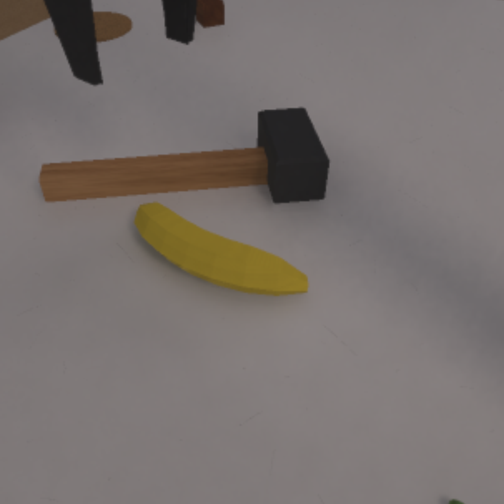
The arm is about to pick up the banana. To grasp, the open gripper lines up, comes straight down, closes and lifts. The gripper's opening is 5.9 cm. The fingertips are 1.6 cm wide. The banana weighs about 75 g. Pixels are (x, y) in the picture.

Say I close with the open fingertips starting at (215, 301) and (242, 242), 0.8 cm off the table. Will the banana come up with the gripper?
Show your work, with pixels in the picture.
Way in: clear.
The fingers overlap it by 2.0 cm from their tips.
Width at the pads: 3.3 cm
Once gripped, the pads press on it about 5° from head-on.
Weight: about 75 g
Center of mass: (203, 249), 2.2 cm horizontally from the middle of where it's gripped
The pads can hold that.
Answer: Yes.
